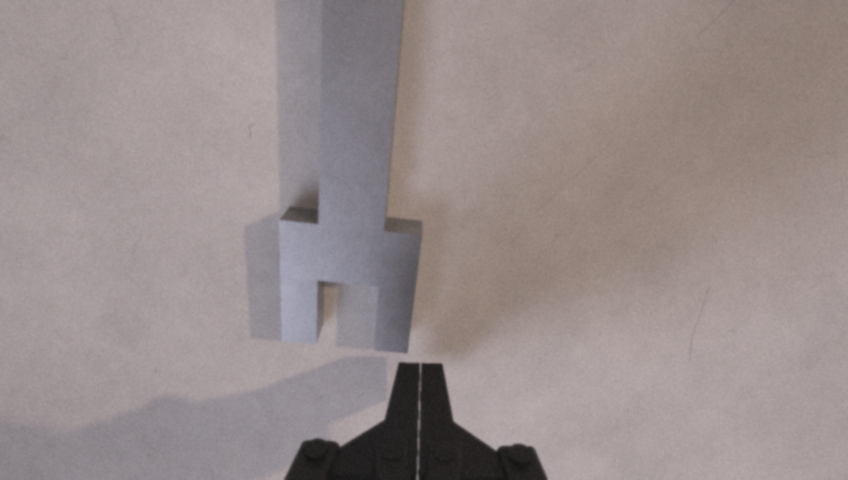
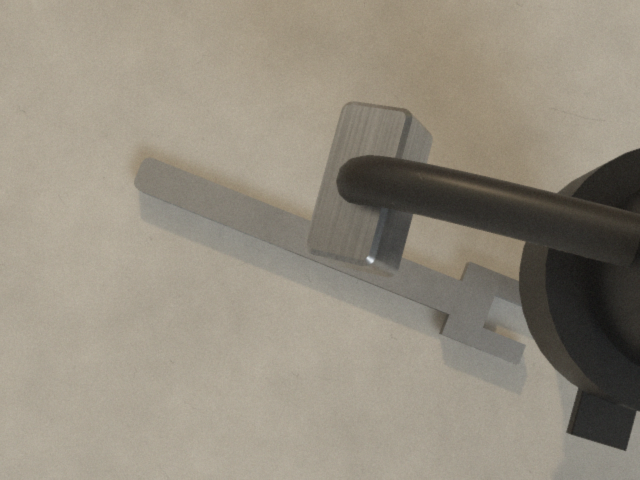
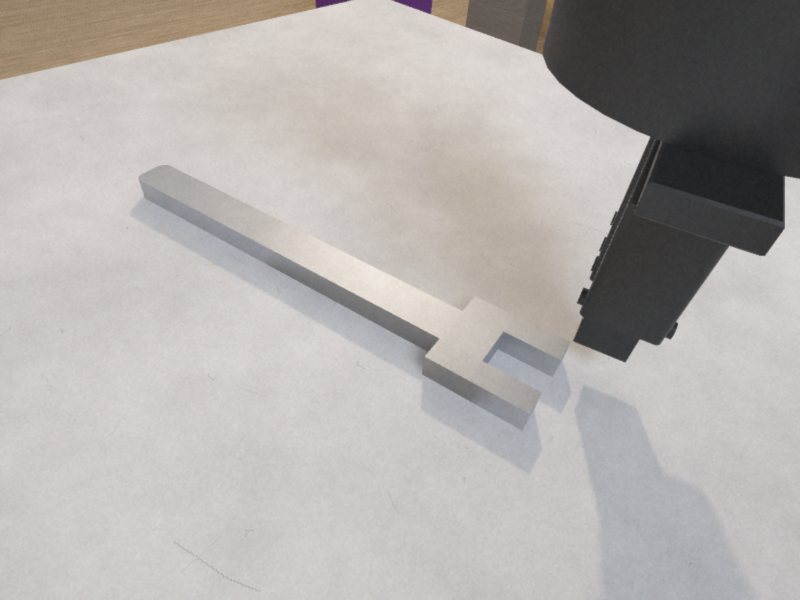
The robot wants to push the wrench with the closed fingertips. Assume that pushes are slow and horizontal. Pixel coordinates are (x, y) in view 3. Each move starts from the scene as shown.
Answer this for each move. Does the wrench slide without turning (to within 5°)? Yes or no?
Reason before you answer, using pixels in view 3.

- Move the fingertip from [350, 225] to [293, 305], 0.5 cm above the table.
Center of mass: [335, 274]
Looking along the push, its line passes 0.7 cm right of the center of mass.
Pushing on the right turns it counterclockwise.
Answer: No

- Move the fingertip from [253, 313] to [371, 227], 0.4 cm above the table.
Center of mass: [335, 274]
Looking along the push, its line passes 0.8 cm left of the center of mass.
Pushing on the left turns it clockwise.
Answer: No

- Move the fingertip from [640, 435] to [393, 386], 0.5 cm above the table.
Center of mass: [335, 274]
Looking along the push, its line passes 4.3 cm left of the center of mass.
Pushing on the left turns it clockwise.
Answer: No

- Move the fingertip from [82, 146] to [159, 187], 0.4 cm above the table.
Center of mass: [335, 274]
Looking along the push, its line passes 0.2 cm right of the center of mass.
That leaves almost no lever to turn it.
Answer: Yes

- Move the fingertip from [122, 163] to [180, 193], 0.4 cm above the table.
Center of mass: [335, 274]
The line of the push goes through the center of mass.
That leaves almost no lever to turn it.
Answer: Yes
